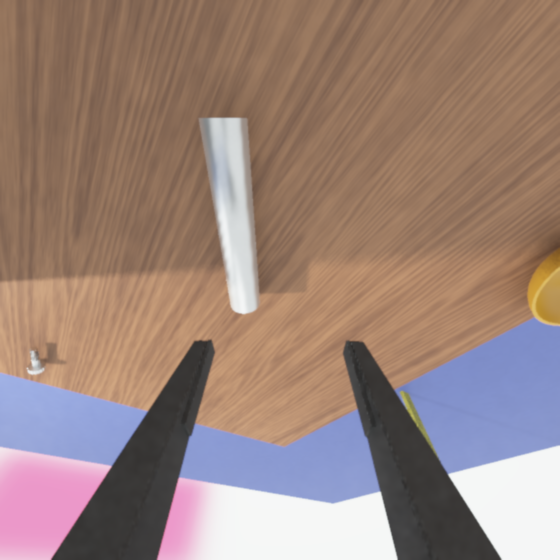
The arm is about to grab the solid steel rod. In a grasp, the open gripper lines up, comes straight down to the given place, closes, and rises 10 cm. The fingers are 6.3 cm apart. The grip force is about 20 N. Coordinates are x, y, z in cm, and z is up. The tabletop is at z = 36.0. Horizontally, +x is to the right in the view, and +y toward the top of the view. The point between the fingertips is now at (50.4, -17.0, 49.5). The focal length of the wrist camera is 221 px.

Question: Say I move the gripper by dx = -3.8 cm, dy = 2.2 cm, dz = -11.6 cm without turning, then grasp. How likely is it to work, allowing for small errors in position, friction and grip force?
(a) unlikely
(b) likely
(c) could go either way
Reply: c
